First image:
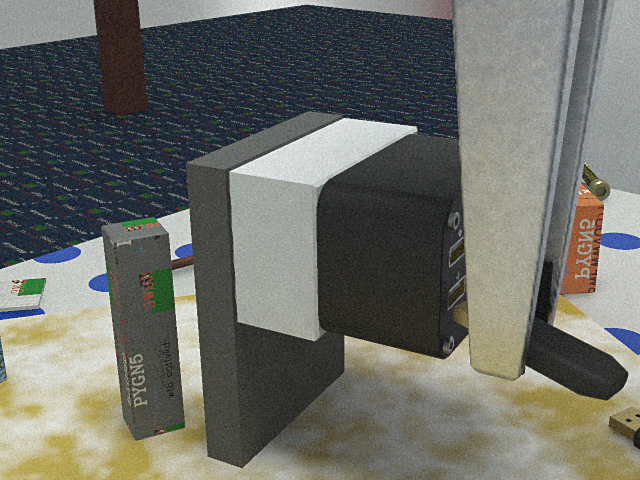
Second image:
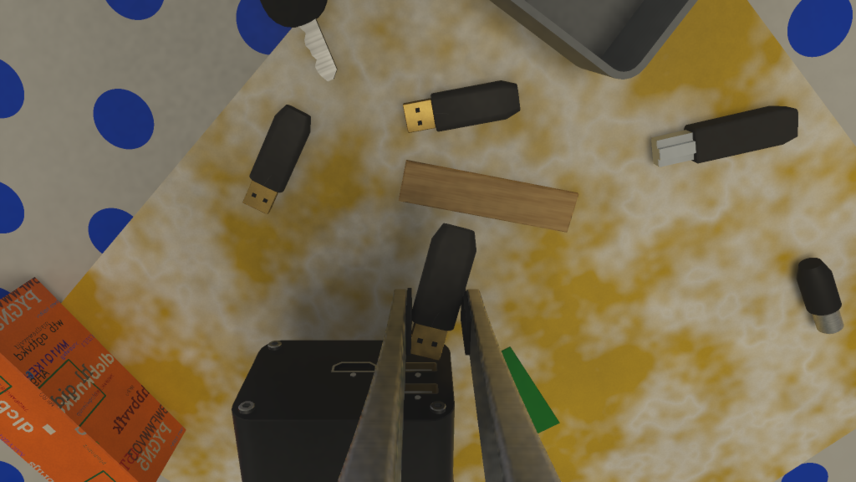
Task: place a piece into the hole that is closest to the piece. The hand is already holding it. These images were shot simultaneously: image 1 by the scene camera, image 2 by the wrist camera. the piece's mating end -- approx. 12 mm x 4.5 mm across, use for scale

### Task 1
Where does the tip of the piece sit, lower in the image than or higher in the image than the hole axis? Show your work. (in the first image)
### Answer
Tip at [464, 306], hole at [456, 292]
Gap along the axis ≈ 3.4 mm
Pushed straight in, it lands at [453, 303]
Its miss has a component of 11.8 px toward the bottom of the picture
Scale that way ≈ 3.52 px/mm
Offset = 11.8 / 3.52 = 3.4 mm
Answer: lower
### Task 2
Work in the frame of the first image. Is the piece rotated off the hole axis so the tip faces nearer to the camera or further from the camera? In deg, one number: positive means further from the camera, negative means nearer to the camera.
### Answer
10
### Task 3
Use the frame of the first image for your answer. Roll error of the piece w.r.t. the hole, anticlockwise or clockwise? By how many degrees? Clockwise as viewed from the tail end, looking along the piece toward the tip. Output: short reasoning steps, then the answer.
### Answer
Across its tip, its midline runs from [463, 313] to [466, 299]
Matched to the hole, that would run from [463, 313] to [466, 299]
So it's rolled about 0°
Answer: 0°
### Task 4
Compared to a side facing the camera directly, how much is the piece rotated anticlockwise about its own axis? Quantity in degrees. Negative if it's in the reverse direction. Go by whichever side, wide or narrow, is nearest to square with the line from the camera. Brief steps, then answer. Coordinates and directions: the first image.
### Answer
Across its tip, its midline runs from [463, 313] to [466, 299]
Square to the camera, that would run from [461, 313] to [468, 299]
So it's rolled about 33° anticlockwise
Answer: 33
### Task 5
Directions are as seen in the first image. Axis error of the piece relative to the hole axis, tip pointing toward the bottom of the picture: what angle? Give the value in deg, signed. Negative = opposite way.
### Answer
-14
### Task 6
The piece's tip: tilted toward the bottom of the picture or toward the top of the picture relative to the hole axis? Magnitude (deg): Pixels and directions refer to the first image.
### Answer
up, 14°
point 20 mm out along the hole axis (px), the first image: [524, 306]
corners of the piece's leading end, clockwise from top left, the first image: [453, 305], [478, 293], [475, 306], [450, 319]
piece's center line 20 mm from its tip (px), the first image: [524, 337]
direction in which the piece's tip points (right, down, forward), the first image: [-0.71, -0.38, 0.59]
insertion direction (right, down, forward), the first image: [-0.87, -0.17, 0.46]
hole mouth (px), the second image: [418, 367]
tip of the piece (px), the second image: [422, 354]
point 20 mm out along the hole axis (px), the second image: [418, 317]
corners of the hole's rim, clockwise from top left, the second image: [401, 363], [435, 363], [435, 370], [400, 370]
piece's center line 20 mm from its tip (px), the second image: [437, 302]
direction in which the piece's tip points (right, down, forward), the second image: [-0.26, 0.94, 0.22]
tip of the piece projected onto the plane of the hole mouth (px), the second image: [422, 362]
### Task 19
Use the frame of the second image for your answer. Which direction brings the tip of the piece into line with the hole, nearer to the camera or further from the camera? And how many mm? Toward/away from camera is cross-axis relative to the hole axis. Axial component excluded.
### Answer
nearer, 2.9 mm
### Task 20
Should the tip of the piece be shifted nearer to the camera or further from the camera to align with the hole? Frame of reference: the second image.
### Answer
nearer
